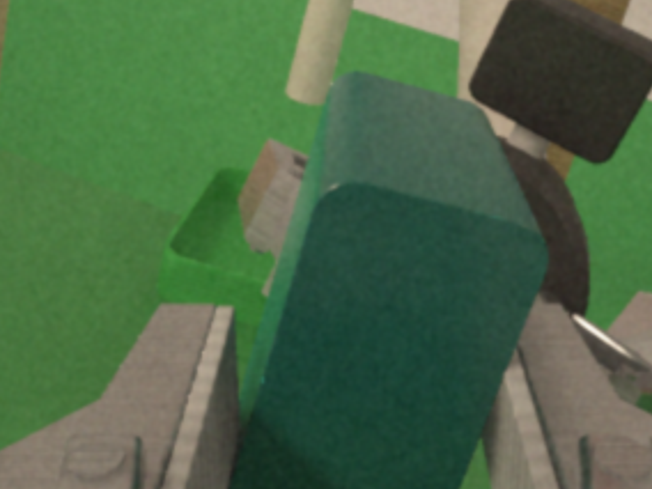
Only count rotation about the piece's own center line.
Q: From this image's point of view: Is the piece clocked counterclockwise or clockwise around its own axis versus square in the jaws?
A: clockwise

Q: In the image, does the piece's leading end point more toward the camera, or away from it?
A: away

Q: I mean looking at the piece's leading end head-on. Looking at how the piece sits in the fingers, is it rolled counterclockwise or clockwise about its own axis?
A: counterclockwise
